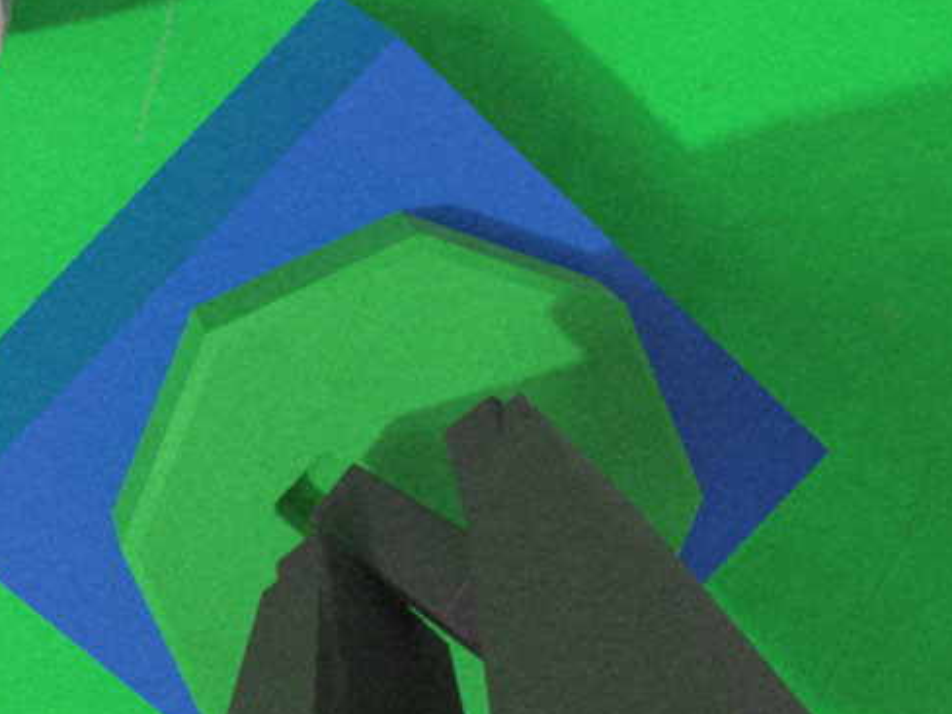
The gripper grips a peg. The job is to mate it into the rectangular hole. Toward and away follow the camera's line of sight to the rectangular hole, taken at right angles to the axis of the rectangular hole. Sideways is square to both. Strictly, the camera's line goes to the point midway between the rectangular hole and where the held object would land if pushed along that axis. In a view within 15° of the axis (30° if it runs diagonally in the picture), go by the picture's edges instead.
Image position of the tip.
x=362, y=519
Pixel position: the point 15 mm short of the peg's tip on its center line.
x=426, y=563
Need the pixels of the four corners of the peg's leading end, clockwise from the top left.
x=352, y=460, x=416, y=521, x=371, y=578, x=306, y=516
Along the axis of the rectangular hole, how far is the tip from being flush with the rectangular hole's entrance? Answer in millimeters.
10.4 mm
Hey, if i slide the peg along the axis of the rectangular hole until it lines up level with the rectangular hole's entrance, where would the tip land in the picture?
x=337, y=474
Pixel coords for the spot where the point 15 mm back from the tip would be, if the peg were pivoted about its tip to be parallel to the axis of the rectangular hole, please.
x=402, y=593
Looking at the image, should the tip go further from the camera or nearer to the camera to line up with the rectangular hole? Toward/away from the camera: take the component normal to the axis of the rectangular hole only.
Further
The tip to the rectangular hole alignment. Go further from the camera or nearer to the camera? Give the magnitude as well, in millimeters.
3.6 mm further
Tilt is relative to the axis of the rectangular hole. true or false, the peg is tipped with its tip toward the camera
false
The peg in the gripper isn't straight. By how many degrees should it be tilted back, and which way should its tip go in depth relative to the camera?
5°, tip toward the camera
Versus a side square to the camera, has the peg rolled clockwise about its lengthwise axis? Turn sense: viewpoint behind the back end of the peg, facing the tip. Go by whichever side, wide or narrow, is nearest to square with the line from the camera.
Yes
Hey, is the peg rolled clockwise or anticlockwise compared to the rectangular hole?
Clockwise
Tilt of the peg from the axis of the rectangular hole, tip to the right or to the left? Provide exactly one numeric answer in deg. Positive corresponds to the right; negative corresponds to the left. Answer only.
-13
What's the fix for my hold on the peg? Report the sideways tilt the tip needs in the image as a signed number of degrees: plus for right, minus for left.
13°
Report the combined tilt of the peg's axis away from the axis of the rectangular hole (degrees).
13
